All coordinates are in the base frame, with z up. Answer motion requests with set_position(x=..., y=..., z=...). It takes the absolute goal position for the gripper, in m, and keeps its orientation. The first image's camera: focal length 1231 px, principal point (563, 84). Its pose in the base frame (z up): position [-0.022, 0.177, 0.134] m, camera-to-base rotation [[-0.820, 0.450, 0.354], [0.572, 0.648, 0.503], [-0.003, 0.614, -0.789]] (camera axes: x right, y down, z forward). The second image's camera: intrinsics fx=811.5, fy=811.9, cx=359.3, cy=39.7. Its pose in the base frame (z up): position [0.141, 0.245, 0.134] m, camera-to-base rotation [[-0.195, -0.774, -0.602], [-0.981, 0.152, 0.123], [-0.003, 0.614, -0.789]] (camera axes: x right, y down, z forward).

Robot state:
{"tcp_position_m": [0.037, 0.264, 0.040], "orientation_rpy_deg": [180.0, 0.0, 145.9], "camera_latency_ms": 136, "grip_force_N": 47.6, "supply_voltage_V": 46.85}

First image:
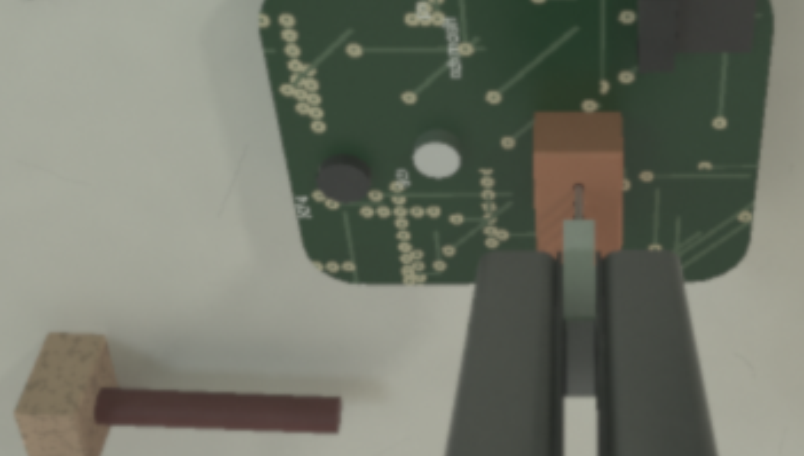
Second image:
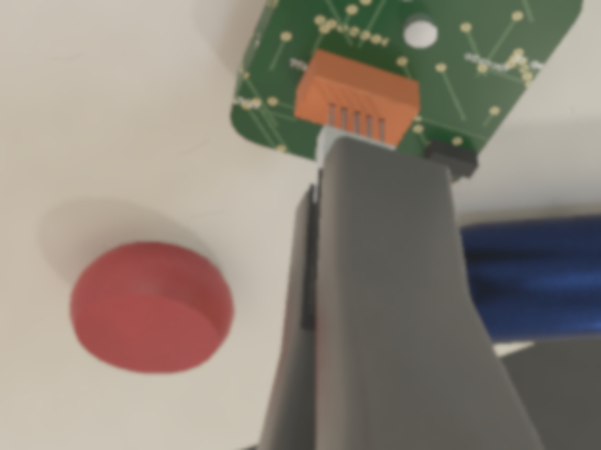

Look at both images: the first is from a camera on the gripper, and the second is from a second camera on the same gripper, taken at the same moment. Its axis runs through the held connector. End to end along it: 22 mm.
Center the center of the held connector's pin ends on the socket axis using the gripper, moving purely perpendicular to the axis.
set_position(x=0.037, y=0.264, z=0.040)
